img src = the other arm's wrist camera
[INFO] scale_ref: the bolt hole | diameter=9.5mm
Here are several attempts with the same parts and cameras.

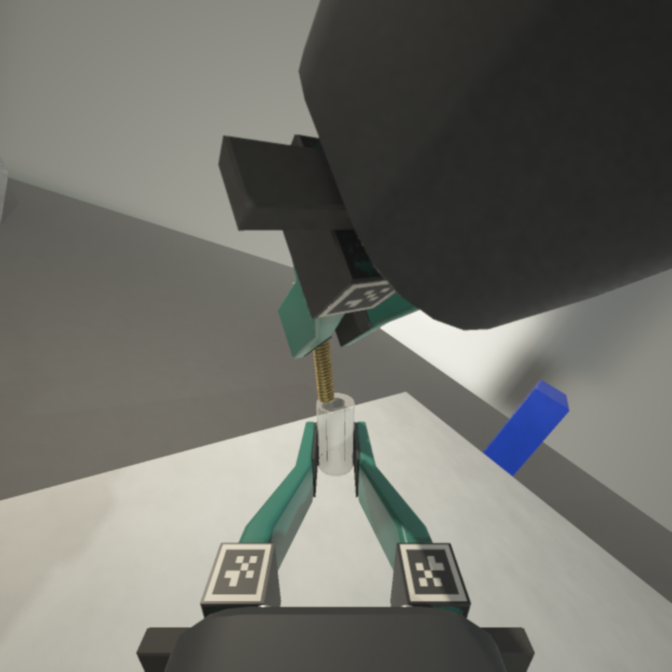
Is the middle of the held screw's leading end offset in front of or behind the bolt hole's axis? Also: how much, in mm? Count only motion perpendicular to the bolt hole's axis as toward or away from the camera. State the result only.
1.3 mm in front
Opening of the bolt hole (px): (335, 402)

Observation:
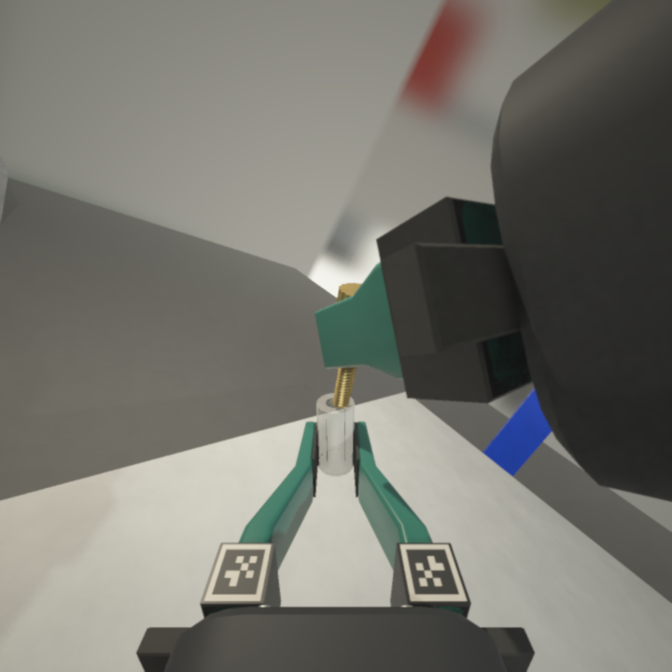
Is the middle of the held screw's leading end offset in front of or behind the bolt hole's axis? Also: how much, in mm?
3.9 mm in front
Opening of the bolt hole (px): (335, 402)

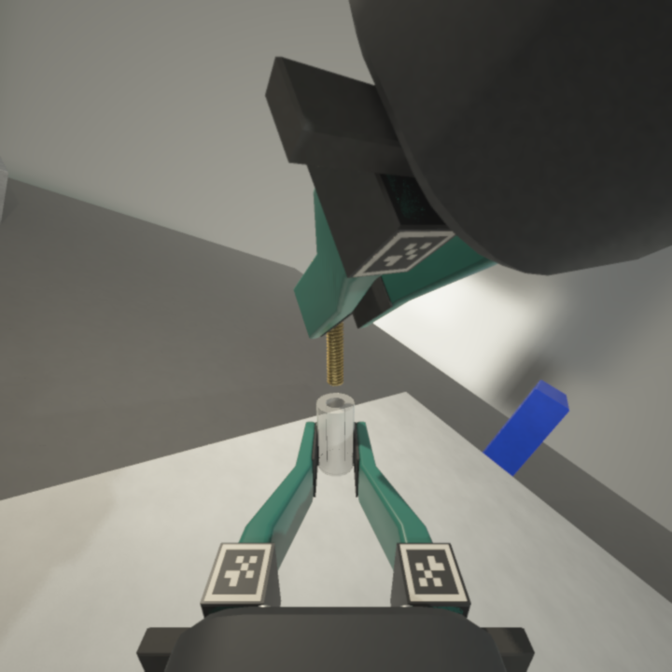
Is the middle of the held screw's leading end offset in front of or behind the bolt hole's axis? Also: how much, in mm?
0.0 mm
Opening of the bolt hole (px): (335, 402)

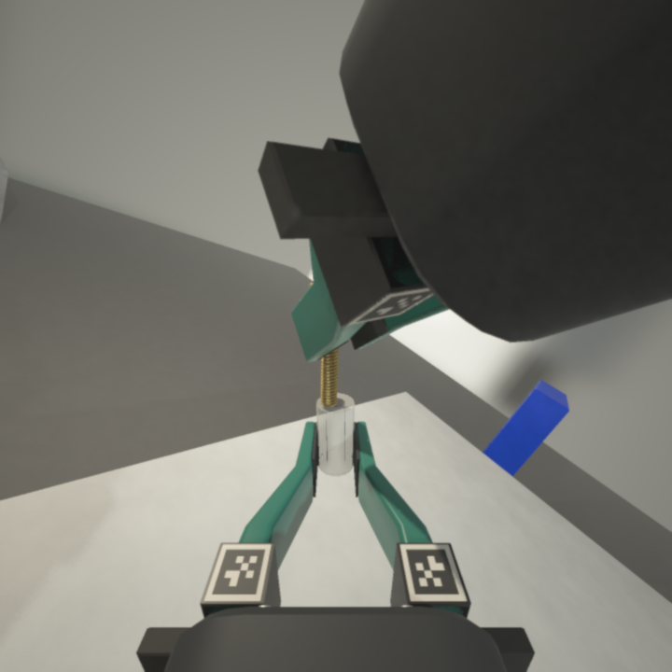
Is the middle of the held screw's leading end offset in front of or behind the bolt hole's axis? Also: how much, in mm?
2.7 mm in front
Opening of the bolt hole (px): (335, 402)

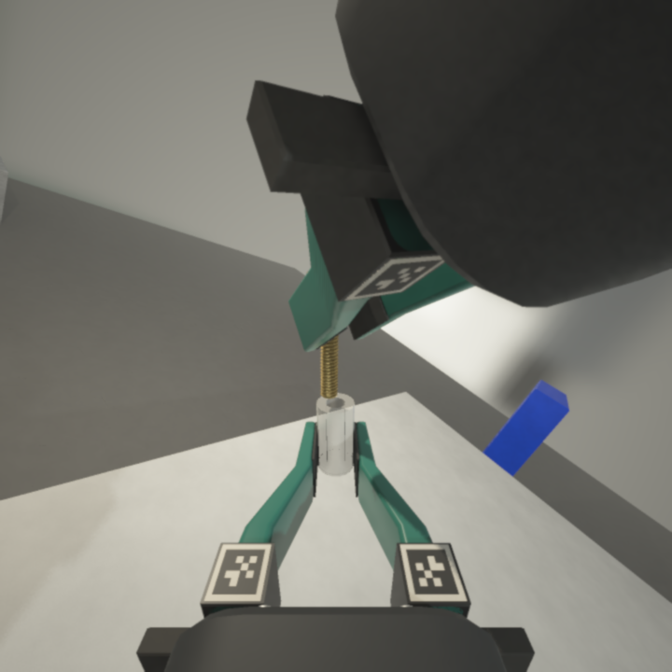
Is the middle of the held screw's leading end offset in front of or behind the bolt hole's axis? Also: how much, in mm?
4.7 mm in front
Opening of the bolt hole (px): (335, 402)
